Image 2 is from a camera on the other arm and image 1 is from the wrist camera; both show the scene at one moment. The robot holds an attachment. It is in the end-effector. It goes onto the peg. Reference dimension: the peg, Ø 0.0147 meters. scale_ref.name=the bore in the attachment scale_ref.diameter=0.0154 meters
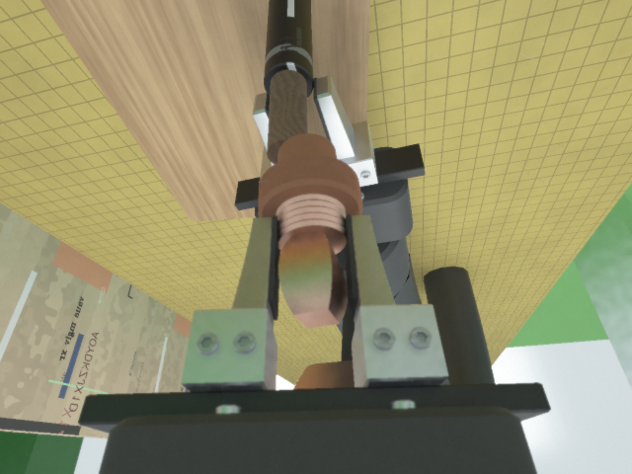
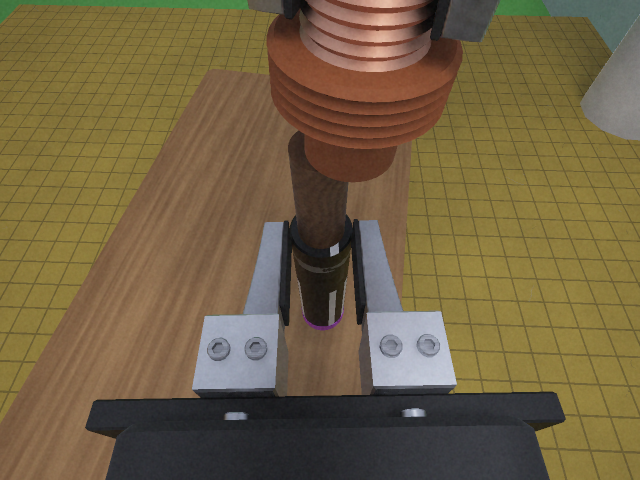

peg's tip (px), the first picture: (287, 154)
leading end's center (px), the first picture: (307, 155)
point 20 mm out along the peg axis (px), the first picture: (286, 201)
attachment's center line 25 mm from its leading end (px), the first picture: (310, 212)
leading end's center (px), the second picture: (349, 148)
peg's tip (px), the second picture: (319, 146)
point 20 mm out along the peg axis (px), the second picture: (318, 69)
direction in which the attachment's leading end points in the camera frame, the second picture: [-0.03, 0.53, 0.84]
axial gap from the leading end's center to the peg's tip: 0.8 mm
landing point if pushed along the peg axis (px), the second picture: (349, 151)
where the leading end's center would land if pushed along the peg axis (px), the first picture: (307, 153)
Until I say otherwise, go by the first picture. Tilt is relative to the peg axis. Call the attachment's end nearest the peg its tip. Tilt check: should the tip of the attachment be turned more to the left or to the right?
right
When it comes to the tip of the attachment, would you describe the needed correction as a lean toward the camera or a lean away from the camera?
Toward
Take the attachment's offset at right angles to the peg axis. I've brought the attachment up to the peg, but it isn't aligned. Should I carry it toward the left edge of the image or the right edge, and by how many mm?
The left edge, 6.9 mm
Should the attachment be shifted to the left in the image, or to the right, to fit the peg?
It should be shifted to the left.
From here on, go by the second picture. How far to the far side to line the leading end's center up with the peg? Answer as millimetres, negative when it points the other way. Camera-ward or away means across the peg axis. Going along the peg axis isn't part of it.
1.2
